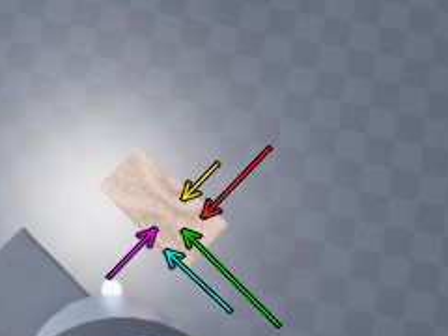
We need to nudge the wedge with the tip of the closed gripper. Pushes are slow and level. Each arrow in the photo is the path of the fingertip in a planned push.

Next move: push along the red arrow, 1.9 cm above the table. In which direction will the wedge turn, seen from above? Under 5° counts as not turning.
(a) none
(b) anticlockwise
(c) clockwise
c
